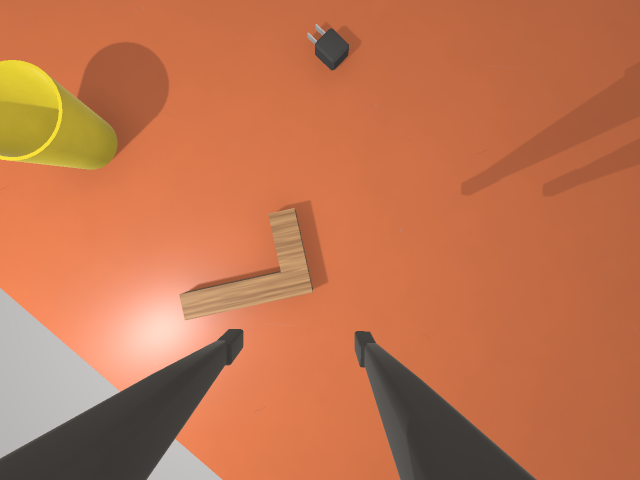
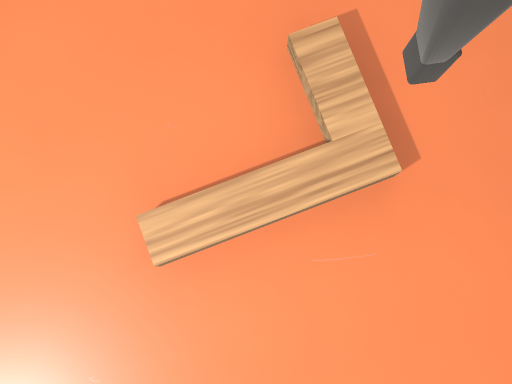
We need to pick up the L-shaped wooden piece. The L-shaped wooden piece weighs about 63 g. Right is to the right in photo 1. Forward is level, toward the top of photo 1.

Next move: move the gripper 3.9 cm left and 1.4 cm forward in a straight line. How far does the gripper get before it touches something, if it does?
All the way
